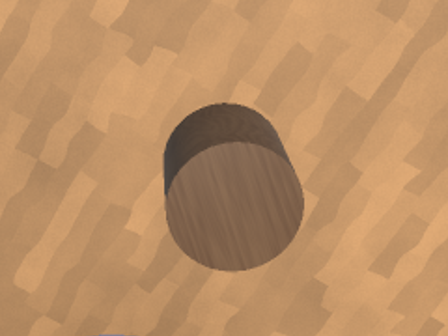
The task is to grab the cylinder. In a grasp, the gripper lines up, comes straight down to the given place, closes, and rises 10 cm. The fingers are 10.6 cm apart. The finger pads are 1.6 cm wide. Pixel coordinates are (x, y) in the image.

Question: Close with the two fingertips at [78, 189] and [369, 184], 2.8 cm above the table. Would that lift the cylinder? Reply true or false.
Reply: true
